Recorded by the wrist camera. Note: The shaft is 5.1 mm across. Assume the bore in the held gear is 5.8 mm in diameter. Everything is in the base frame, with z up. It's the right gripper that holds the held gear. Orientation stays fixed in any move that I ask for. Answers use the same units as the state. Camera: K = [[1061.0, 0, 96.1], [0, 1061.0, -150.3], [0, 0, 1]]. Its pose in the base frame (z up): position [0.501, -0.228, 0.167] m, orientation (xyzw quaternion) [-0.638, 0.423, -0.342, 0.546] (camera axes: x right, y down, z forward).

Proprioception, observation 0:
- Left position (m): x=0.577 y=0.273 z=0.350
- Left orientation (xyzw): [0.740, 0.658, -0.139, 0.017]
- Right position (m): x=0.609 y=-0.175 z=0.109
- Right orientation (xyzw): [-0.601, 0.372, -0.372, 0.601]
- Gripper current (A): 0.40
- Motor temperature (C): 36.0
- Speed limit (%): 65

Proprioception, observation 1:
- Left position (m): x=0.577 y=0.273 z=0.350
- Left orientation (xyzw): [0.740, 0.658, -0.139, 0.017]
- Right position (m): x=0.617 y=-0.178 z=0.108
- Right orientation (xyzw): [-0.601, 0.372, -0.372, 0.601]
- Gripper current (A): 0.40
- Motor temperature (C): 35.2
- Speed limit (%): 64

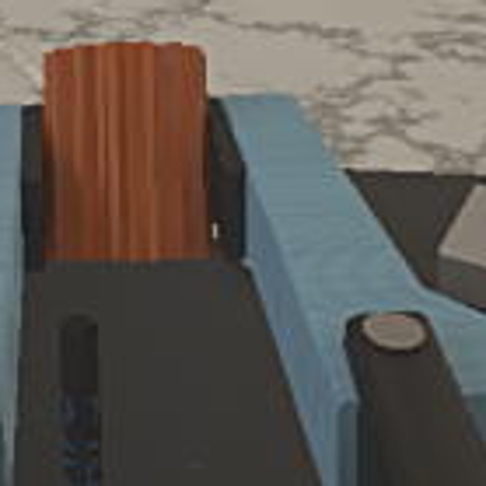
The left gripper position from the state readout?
x=0.577 y=0.273 z=0.350
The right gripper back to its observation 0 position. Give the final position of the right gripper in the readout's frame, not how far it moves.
x=0.609 y=-0.175 z=0.109
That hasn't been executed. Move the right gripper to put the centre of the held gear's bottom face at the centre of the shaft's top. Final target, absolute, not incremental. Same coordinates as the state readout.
x=0.623 y=-0.168 z=0.094
